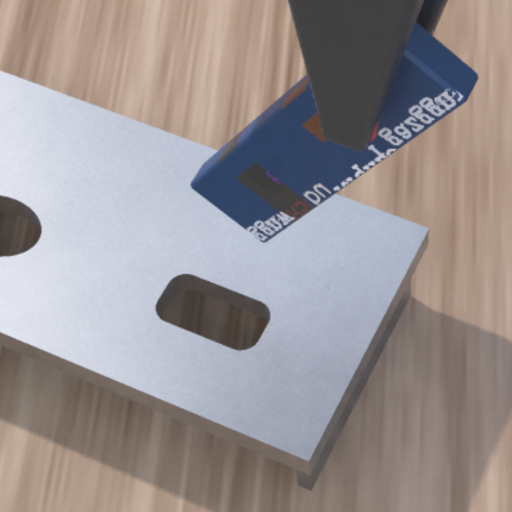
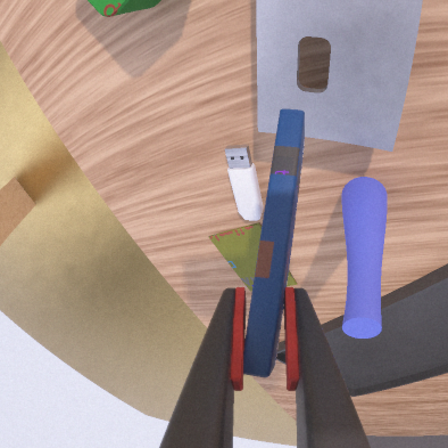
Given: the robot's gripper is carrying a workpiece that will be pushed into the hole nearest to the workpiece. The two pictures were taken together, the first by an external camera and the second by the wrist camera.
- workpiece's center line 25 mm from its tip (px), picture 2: (281, 213)
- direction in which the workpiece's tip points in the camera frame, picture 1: [-0.50, 0.32, 0.81]
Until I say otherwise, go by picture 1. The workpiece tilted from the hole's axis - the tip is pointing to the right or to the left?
left
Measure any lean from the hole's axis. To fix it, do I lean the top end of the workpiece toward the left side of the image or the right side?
Left side
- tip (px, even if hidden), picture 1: (233, 203)
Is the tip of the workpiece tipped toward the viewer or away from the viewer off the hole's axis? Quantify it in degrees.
18° away
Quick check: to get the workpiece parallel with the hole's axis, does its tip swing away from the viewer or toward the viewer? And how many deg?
18° toward
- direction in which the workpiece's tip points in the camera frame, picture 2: [0.14, -0.98, 0.12]
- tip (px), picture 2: (293, 126)
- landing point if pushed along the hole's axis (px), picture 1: (250, 329)
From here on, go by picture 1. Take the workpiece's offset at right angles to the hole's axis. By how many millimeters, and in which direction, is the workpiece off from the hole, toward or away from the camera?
5.4 mm toward the camera
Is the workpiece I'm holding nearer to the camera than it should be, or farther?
It's nearer than it should be.
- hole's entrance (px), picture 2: (313, 65)
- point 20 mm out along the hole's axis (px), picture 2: (307, 76)
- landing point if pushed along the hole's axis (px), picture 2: (310, 86)
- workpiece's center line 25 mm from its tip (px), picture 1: (302, 150)
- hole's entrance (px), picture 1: (212, 311)
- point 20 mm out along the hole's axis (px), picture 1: (203, 256)
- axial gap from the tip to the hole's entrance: 42.8 mm
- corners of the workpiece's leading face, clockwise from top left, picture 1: (204, 166), (274, 220), (262, 241), (191, 186)
